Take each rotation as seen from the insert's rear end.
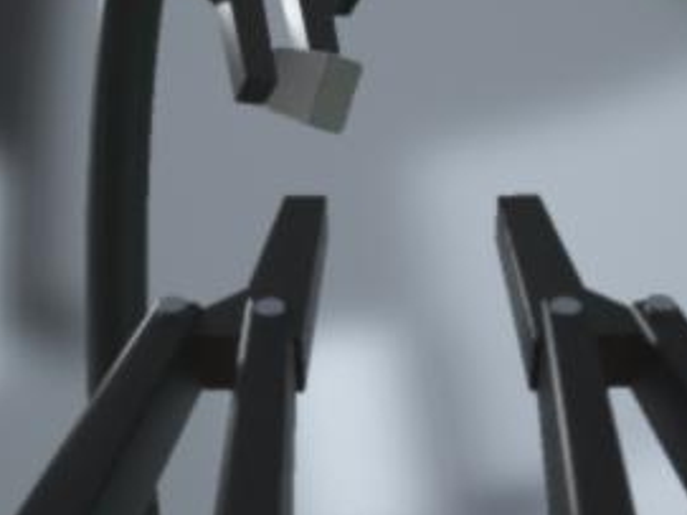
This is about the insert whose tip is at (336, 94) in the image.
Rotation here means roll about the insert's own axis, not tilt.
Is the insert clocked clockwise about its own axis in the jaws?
no

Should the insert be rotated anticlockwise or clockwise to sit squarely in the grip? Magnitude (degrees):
10° clockwise
